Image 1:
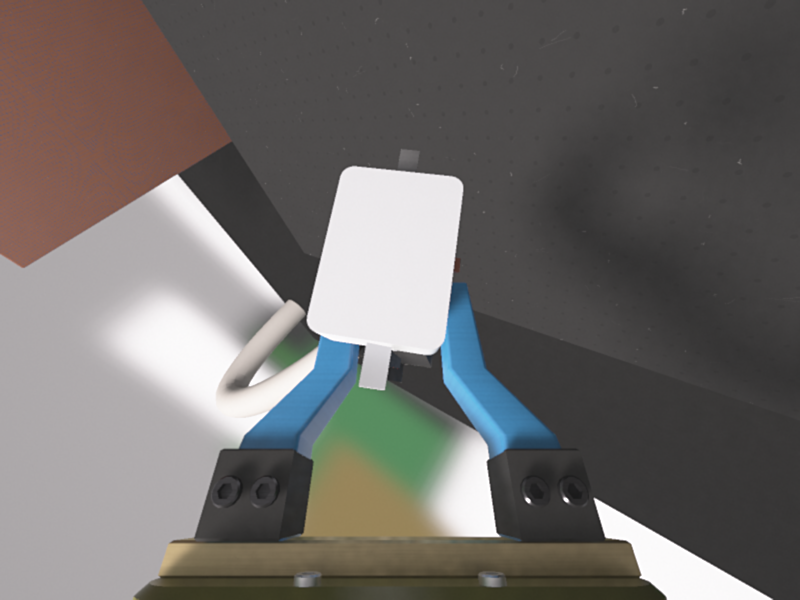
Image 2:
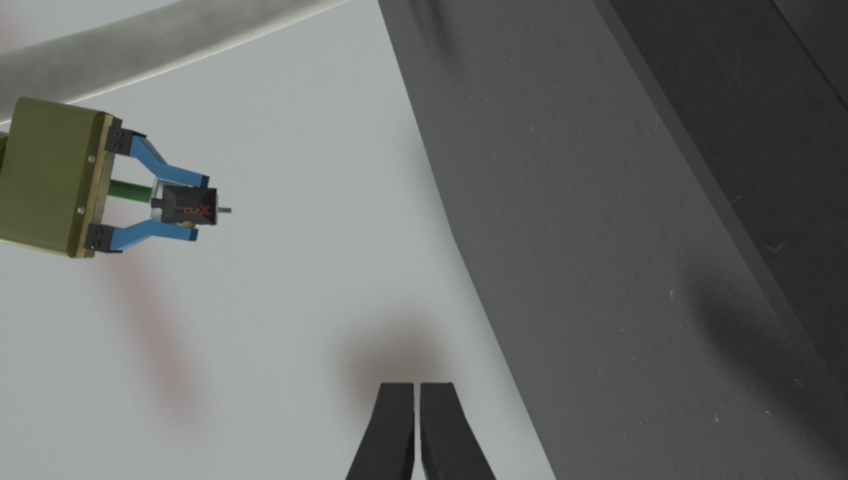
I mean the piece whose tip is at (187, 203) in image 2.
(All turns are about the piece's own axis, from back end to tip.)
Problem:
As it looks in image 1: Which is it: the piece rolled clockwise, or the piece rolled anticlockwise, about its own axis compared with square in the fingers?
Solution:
clockwise
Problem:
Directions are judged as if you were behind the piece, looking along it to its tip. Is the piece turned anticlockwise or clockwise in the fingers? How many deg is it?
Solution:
clockwise, 9°
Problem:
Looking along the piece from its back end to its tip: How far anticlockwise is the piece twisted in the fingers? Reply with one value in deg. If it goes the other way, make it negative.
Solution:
-9
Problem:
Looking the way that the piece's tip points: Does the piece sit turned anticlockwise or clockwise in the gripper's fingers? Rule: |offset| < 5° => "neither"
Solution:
clockwise
